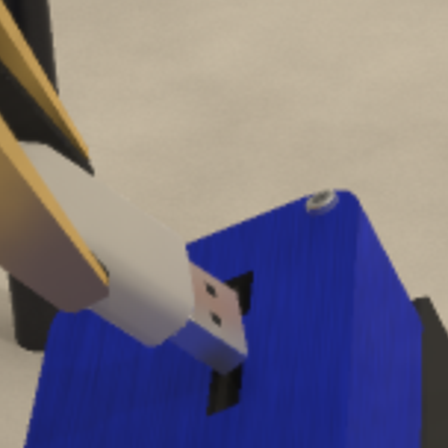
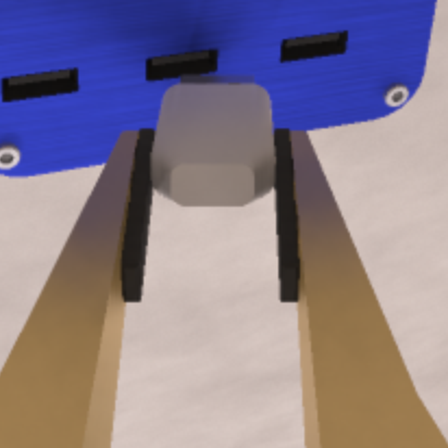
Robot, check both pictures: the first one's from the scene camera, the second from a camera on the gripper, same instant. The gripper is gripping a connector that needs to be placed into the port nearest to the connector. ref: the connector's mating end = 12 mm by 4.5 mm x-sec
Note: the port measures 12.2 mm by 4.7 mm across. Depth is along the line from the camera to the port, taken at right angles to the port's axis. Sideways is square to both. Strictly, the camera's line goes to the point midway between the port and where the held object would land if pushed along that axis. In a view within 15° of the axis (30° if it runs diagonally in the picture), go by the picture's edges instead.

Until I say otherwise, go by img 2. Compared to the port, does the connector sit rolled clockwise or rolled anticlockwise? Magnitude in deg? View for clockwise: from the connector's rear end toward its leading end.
0.0°
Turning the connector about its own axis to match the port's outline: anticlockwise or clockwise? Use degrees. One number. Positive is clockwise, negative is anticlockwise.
0.0
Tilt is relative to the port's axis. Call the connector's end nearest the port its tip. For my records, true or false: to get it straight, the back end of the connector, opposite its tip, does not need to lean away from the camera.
False
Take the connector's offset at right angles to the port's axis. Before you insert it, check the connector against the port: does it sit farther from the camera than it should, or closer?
Farther
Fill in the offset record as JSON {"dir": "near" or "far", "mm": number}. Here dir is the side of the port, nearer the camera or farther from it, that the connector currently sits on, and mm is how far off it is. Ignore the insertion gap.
{"dir": "far", "mm": 4}
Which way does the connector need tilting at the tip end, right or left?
Left
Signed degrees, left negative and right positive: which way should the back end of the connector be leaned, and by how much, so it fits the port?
+9.4°
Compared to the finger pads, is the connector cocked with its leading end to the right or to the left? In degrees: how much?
0.0°
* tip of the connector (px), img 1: [231, 334]
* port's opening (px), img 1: [225, 386]
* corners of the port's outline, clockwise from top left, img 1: [211, 368], [244, 355], [239, 404], [205, 417]
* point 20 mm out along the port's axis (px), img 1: [155, 261]
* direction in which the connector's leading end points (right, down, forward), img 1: [0.61, 0.49, 0.62]
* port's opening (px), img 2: [182, 65]
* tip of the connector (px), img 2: [217, 87]
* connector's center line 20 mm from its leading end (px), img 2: [215, 127]
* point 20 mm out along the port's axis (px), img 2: [219, 136]
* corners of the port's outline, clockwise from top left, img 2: [146, 58], [218, 48], [217, 72], [146, 82]
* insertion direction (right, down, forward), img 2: [-0.32, -0.53, 0.79]
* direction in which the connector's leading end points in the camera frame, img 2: [0.00, -0.27, 0.96]
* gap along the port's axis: 4 mm
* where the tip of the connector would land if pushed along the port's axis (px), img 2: [210, 73]
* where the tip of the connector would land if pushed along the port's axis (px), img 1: [245, 360]
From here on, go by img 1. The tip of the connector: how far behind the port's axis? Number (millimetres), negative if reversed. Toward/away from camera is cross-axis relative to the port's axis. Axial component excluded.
+4
